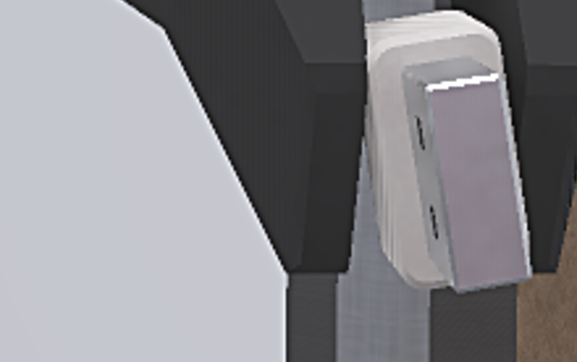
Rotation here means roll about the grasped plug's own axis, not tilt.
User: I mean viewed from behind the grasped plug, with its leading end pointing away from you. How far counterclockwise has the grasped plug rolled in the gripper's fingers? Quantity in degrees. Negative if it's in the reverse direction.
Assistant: -9.9

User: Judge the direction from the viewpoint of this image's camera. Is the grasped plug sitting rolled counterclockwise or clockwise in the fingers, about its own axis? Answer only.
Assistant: counterclockwise

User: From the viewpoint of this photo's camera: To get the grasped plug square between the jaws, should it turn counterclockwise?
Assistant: no

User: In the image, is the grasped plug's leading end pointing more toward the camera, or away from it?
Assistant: toward

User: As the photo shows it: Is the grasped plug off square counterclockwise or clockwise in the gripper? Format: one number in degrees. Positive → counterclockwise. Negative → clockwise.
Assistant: 9.9
